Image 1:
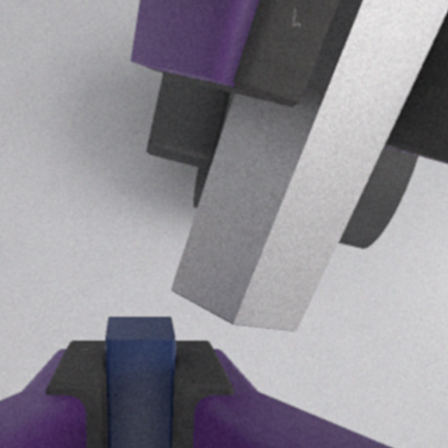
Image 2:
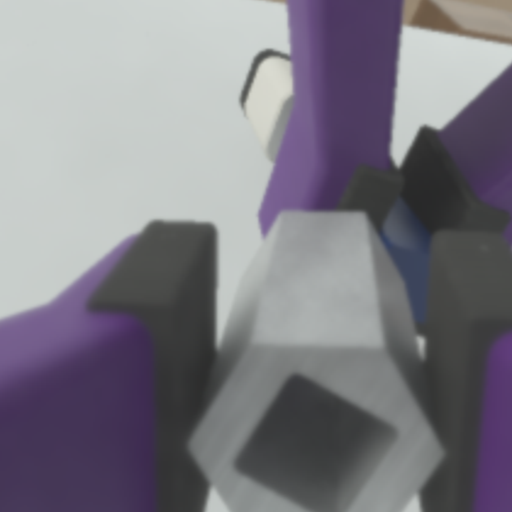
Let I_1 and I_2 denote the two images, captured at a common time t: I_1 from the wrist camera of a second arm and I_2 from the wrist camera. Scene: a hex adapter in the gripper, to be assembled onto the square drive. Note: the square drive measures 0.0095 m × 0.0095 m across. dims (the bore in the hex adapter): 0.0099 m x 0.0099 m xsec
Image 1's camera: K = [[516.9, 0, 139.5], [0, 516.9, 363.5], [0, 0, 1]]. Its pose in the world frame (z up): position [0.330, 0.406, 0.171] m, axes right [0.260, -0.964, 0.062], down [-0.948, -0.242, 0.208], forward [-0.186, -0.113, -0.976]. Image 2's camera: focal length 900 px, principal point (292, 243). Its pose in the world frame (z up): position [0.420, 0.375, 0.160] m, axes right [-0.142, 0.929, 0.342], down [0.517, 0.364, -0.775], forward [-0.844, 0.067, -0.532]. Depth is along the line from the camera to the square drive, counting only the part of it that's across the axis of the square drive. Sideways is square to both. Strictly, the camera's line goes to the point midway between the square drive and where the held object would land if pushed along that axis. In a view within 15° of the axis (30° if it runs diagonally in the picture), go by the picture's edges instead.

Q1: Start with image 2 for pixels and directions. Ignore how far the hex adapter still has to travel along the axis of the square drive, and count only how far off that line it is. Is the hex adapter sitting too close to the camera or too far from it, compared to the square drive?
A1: Too close
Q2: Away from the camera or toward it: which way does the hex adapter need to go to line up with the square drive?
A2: away
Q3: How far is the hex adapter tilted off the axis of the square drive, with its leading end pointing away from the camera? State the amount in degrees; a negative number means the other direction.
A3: 15
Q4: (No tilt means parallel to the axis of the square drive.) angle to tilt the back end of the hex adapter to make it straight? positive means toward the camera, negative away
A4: -15°
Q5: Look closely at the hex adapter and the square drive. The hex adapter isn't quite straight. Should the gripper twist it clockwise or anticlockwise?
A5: anticlockwise
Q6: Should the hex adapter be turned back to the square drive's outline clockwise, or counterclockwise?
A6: counterclockwise
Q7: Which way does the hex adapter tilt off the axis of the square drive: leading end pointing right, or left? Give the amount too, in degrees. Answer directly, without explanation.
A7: right, 7 deg
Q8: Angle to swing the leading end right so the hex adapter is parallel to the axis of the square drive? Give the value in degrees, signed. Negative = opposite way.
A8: -7
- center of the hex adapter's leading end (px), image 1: (232, 300)
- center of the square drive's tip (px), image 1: (140, 327)
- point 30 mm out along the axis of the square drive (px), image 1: (140, 86)
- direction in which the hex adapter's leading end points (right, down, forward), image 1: [-0.27, 0.85, 0.46]
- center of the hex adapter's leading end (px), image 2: (321, 279)
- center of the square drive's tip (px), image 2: (408, 284)
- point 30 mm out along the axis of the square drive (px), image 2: (498, 420)
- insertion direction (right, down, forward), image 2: [-0.19, -0.42, 0.89]
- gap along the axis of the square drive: 4 mm
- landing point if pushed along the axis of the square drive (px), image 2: (315, 266)
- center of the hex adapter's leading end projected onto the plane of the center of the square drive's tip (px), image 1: (231, 324)
